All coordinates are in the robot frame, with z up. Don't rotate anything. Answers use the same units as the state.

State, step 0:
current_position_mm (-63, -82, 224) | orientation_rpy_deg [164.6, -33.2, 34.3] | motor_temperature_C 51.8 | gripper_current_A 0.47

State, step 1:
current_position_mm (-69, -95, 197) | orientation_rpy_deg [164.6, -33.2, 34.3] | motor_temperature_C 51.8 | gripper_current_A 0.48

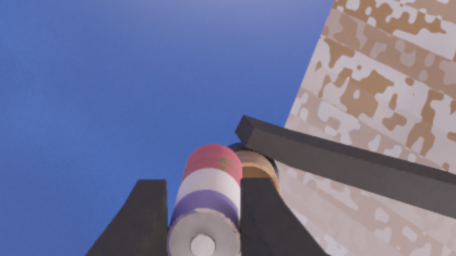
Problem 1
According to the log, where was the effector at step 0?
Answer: (-63, -82, 224)
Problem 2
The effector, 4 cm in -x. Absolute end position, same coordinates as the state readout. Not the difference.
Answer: (-109, -95, 197)
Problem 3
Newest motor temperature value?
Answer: 51.8 C
